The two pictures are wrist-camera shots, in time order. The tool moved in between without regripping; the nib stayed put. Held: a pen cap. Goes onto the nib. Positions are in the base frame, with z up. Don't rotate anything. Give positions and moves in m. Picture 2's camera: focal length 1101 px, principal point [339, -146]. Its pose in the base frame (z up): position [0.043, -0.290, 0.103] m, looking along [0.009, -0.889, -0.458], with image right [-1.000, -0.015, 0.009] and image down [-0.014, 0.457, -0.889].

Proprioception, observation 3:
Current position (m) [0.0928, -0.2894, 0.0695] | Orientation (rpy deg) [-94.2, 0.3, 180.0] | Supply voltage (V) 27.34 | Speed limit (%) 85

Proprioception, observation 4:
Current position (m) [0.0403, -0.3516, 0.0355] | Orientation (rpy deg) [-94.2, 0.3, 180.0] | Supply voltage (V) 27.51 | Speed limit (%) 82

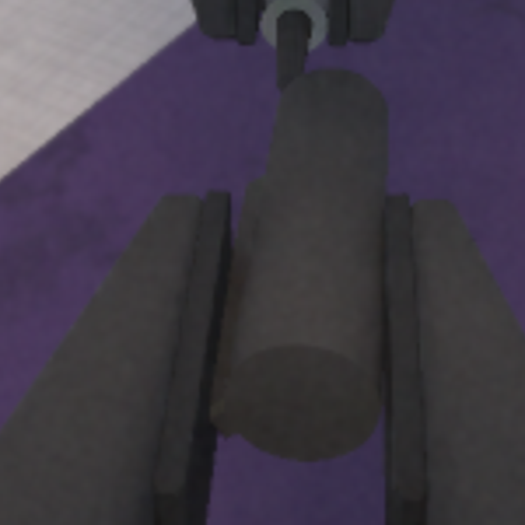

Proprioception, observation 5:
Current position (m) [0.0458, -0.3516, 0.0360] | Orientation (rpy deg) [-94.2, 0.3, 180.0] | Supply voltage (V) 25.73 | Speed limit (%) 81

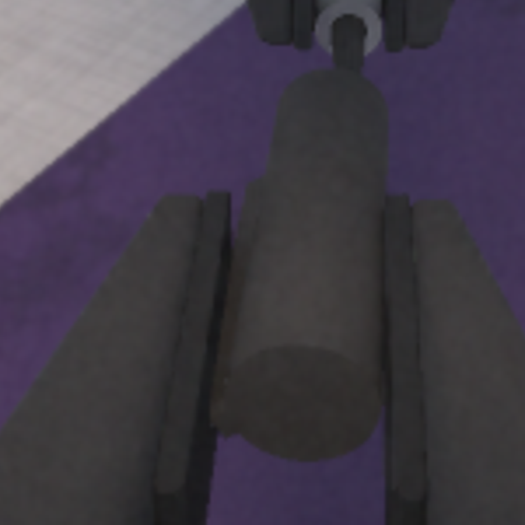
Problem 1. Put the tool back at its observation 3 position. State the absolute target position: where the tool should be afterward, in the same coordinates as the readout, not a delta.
[0.0928, -0.2894, 0.0695]

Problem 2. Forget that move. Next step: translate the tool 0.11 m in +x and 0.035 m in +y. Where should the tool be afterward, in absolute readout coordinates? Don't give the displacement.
[0.1558, -0.3166, 0.0360]
